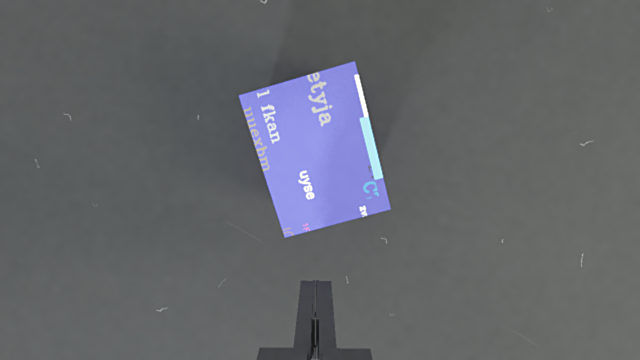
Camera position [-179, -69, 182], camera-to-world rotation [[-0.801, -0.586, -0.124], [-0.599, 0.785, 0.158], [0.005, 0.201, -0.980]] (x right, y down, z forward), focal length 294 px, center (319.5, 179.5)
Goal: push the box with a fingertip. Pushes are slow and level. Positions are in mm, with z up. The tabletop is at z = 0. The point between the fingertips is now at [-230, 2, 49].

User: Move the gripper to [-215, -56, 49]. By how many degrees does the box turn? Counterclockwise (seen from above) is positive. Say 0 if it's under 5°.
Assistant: 22

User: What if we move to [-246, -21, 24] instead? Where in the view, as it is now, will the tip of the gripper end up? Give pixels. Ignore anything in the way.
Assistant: [361, 257]

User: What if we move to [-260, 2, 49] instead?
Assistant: [362, 328]

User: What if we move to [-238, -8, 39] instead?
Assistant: [338, 279]

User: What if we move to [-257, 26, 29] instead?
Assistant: [327, 329]

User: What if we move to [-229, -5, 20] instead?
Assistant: [321, 258]

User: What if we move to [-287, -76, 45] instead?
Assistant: [500, 239]

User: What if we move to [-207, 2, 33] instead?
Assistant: [282, 256]
